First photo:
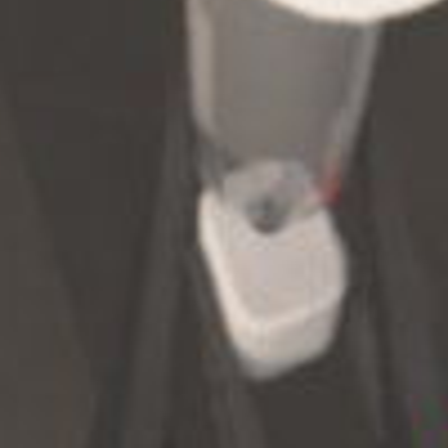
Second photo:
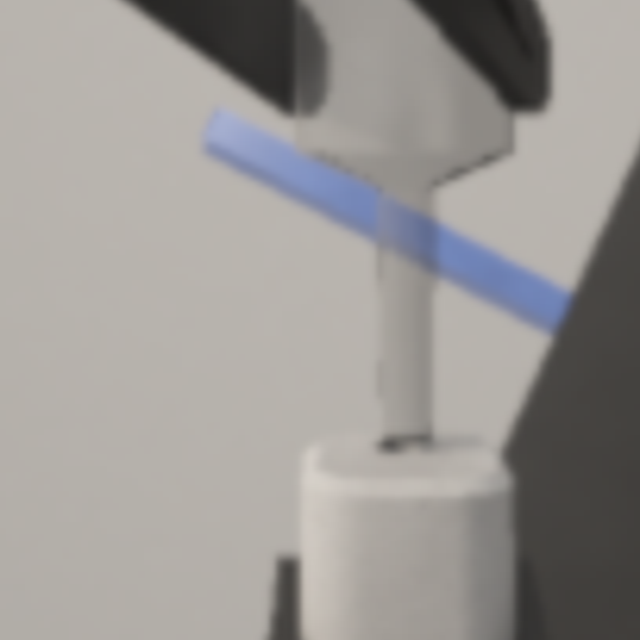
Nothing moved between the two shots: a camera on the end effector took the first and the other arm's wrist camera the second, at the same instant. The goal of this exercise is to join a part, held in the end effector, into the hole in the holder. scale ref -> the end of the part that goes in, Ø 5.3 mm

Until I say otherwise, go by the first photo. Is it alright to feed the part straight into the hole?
Yes. It's lined up and straight, so push it straight in.
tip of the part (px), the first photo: (267, 210)
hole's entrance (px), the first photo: (267, 212)
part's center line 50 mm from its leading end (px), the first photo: (282, 37)
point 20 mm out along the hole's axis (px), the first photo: (272, 154)
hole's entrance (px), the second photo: (407, 446)
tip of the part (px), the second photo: (406, 438)
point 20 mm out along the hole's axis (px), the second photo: (406, 206)
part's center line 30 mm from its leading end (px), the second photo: (404, 82)
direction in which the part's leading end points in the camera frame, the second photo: [0.00, 0.99, -0.14]
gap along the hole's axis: 0.7 mm
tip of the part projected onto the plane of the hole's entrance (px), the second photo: (407, 446)
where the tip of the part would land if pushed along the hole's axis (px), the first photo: (267, 212)
